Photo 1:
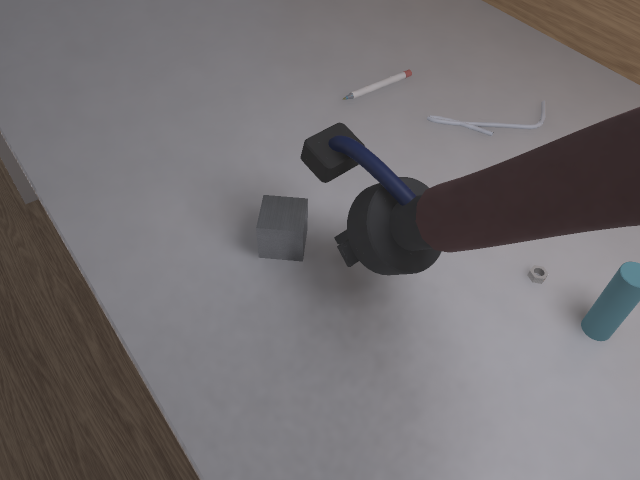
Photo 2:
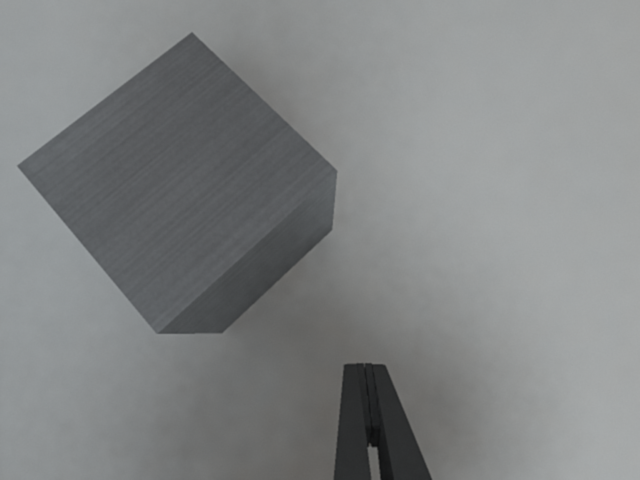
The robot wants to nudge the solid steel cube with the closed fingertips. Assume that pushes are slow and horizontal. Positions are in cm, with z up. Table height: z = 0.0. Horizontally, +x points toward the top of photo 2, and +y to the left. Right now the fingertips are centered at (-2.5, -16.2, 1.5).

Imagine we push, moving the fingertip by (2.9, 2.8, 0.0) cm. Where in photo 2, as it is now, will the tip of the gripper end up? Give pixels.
(257, 258)

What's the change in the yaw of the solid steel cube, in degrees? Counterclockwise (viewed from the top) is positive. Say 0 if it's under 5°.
0

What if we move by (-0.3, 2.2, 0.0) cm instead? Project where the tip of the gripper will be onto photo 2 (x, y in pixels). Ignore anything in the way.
(276, 386)

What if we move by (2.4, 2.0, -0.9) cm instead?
(290, 282)

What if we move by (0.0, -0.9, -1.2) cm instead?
(389, 367)
